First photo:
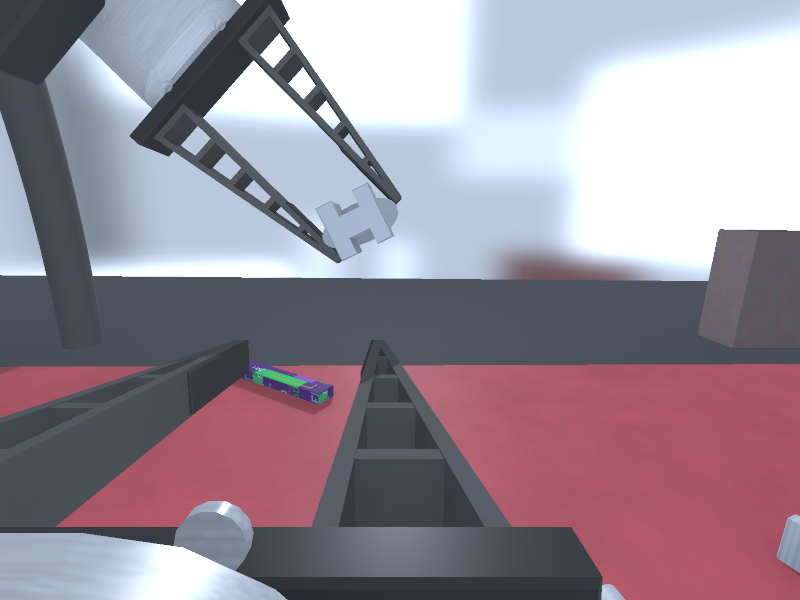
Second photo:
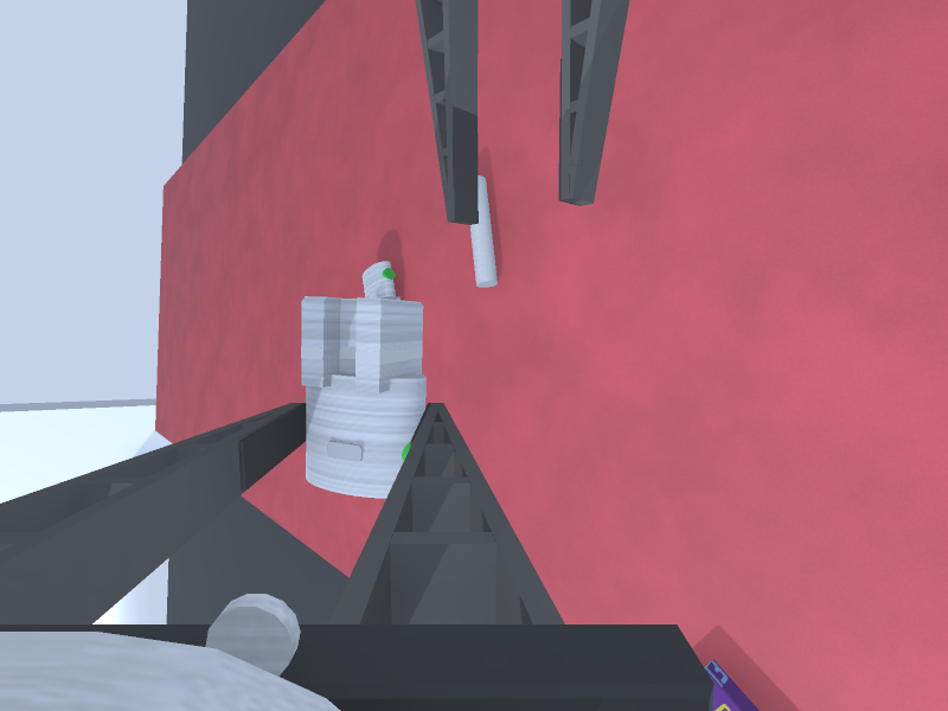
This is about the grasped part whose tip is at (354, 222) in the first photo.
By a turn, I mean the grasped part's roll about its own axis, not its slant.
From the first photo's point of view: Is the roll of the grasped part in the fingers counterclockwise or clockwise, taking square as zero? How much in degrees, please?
clockwise, 20 deg
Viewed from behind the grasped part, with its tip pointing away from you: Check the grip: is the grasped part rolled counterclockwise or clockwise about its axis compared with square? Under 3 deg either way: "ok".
counterclockwise
